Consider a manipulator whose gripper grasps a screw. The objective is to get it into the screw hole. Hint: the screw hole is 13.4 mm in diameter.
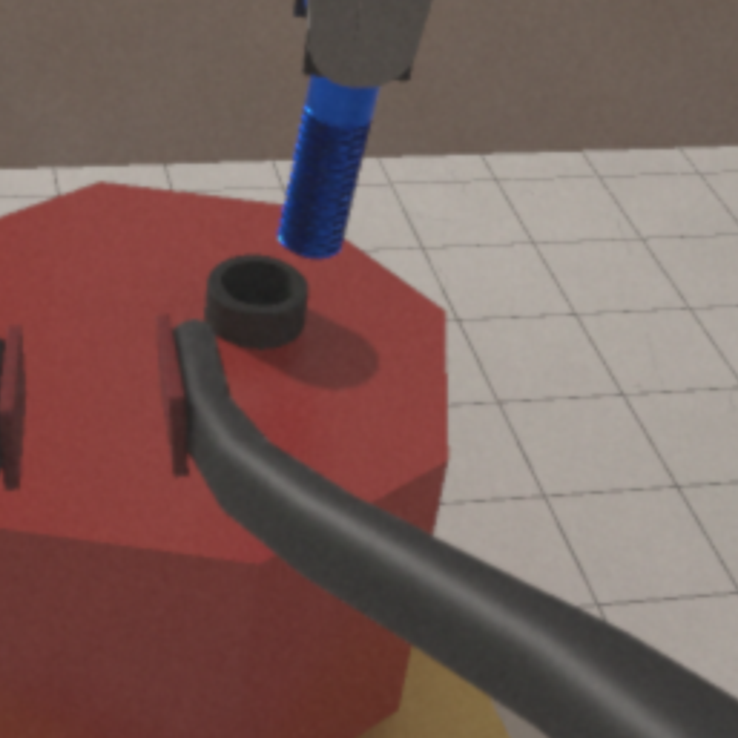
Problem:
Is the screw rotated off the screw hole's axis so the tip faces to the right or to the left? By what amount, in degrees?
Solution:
4° left
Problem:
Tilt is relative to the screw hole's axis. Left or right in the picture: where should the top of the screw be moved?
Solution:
Left
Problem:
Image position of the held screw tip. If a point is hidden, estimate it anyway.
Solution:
(309, 241)
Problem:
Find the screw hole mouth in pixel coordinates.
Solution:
(258, 282)
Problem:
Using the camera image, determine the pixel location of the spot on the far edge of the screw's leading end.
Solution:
(311, 223)
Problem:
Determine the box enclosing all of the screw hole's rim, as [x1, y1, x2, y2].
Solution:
[221, 261, 295, 305]
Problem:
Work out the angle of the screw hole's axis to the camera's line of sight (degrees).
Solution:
54
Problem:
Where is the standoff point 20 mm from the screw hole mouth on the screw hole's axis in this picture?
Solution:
(268, 189)
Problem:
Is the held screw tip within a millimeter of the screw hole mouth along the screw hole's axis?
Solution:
No
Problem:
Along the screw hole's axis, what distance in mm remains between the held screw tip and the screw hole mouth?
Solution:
10.6 mm
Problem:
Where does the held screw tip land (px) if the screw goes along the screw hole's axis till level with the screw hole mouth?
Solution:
(303, 289)
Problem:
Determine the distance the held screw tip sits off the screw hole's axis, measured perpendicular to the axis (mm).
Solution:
8.1
